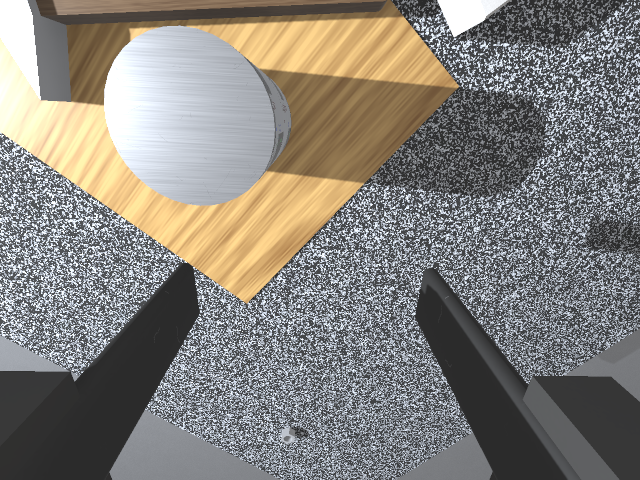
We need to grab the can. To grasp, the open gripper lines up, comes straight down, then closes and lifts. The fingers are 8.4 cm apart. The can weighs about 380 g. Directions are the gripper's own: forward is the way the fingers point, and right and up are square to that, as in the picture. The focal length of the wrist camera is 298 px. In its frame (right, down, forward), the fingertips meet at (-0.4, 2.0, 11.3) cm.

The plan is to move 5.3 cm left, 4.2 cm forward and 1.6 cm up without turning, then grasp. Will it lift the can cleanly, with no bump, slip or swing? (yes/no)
no

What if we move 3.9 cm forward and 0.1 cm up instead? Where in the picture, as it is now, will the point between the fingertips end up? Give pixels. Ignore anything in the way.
(310, 247)

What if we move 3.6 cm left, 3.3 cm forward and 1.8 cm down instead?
(237, 286)

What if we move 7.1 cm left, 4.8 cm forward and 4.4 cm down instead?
(185, 309)

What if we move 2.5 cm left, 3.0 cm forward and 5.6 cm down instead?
(260, 350)
